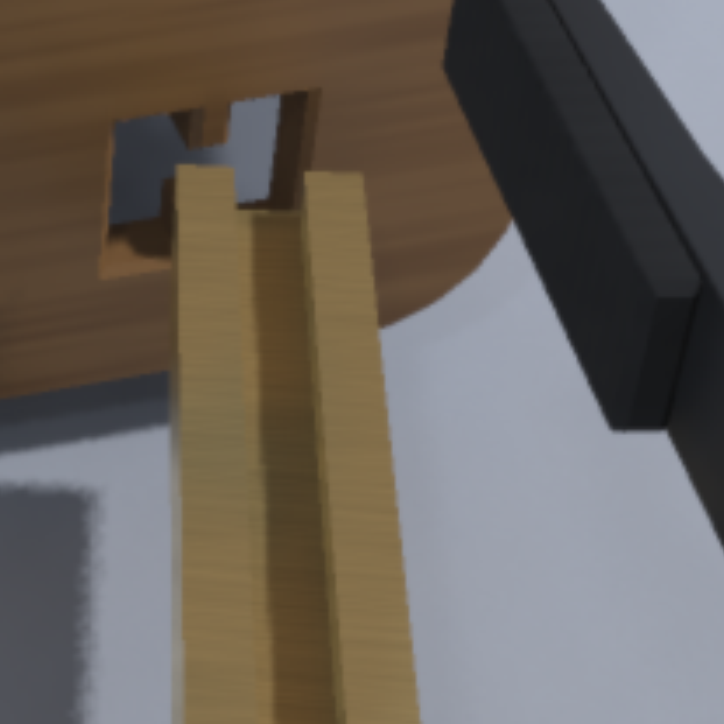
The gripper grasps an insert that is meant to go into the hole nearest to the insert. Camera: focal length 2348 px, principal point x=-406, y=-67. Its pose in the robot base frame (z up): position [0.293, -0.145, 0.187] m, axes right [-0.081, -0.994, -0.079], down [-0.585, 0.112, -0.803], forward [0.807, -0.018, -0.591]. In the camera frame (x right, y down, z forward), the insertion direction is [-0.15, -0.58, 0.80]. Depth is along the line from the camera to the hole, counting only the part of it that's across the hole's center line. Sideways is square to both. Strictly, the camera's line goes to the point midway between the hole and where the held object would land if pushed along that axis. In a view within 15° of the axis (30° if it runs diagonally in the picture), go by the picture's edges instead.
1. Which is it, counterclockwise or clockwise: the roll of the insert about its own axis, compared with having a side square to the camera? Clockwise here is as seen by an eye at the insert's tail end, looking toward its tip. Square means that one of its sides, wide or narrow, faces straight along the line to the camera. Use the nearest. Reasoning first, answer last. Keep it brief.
Across its tip, its midline runs from x=172, y=229 to x=354, y=240
Square to the camera, that would run from x=172, y=236 to x=354, y=233
So it's rolled about 6° clockwise
Answer: Clockwise
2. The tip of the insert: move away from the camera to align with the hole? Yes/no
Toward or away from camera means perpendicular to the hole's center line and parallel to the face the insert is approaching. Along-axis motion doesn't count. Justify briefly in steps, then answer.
Tip at x=262, y=235, hole at x=207, y=186
Gap along the axis ≈ 5.1 mm
Pushed straight in, it lands at x=237, y=189
Its miss has a component of 16.5 px away from the camera
Scale that way ≈ 9.1 px/mm
Offset = 16.5 / 9.1 = 1.8 mm
Answer: No
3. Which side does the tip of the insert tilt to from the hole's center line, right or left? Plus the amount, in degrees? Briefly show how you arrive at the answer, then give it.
Tip at x=262, y=235
30 mm back along its center line: x=280, y=555
If it were straight, that would be at x=441, y=554
The difference has a component of 141.8 px left
At about 15.86 px/mm, that's 141.8 / 15.86 = 8.9 mm
Its tail end leans asin(8.9 / 30) = 17° that way, so its tip points right
Answer: 17 deg right
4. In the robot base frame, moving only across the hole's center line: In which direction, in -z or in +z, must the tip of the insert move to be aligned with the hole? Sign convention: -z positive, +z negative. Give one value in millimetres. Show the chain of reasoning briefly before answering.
Move right ≈ -1.8 mm, along [0.07, -0.91, 0.42]
Move away from the camera ≈ -1.8 mm, along [0.03, -0.42, -0.91]
z: -1.8 × 0.42 + -1.8 × -0.91 = 0.9 mm
Answer: -0.9
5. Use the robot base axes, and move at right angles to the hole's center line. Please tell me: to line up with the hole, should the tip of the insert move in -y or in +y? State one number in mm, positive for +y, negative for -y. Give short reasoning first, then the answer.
Move right ≈ -1.8 mm, along [0.07, -0.91, 0.42]
Move away from the camera ≈ -1.8 mm, along [0.03, -0.42, -0.91]
y: -1.8 × -0.91 + -1.8 × -0.42 = 2.4 mm
Answer: 2.4
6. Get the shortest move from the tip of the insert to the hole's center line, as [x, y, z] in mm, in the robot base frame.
[-0.2, 2.4, 0.9]
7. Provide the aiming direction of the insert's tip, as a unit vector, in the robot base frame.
[0.96, -0.27, -0.01]
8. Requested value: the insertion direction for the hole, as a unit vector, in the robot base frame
[1.00, 0.07, 0.00]
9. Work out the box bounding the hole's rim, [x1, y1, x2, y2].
[108, 101, 311, 267]
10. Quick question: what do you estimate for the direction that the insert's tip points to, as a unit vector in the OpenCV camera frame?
[0.19, -0.58, 0.79]
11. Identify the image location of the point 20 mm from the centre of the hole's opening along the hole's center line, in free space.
x=313, y=378
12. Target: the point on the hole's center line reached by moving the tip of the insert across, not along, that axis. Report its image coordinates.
x=232, y=231
